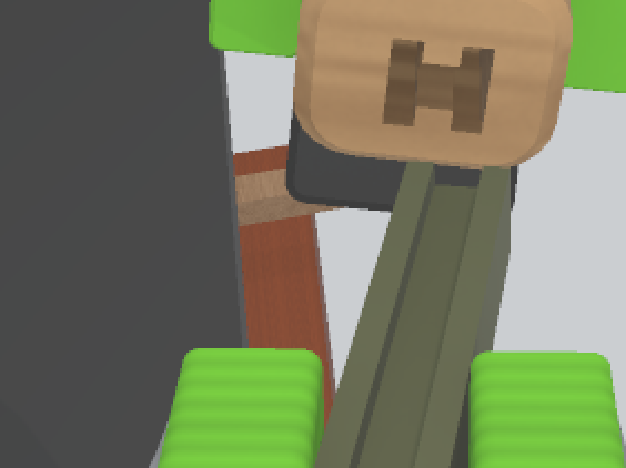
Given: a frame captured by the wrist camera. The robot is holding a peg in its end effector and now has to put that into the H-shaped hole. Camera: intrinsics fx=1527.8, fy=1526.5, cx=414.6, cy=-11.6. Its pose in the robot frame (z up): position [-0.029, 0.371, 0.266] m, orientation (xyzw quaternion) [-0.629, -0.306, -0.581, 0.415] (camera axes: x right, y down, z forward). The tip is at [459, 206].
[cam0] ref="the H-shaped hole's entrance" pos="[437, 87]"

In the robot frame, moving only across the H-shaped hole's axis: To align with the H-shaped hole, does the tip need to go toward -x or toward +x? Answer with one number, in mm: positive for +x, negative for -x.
-3
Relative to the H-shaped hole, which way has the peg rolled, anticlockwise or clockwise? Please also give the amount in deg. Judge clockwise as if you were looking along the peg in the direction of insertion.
Anticlockwise, 8°
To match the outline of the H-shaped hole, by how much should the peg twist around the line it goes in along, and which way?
Clockwise, 8°.
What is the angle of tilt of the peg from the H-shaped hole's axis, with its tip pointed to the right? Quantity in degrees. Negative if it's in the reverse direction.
8
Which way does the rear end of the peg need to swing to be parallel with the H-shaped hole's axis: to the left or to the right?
Right
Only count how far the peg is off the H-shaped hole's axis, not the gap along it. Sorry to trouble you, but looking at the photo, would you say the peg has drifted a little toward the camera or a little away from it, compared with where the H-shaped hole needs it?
away
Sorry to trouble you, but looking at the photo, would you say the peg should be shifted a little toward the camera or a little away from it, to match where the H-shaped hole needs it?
toward
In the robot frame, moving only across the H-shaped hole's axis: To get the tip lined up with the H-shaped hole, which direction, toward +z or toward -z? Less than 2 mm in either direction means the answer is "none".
none
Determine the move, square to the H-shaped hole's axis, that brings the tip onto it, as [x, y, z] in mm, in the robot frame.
[-3.2, 0.2, -1.4]
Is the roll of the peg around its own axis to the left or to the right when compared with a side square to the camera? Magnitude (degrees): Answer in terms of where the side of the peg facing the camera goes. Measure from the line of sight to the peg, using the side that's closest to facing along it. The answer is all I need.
Left, 12°
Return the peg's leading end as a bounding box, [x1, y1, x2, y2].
[408, 161, 510, 250]
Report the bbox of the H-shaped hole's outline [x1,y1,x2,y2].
[382, 39, 494, 133]
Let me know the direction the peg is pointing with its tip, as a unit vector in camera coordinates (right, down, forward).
[0.17, -0.46, 0.87]
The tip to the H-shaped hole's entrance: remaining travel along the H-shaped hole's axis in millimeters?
12 mm
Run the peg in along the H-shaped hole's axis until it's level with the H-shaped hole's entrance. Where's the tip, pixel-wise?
[459, 116]
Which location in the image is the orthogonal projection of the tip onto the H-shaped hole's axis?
[435, 174]
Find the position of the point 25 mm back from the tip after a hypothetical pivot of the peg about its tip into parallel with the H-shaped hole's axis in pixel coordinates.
[459, 451]
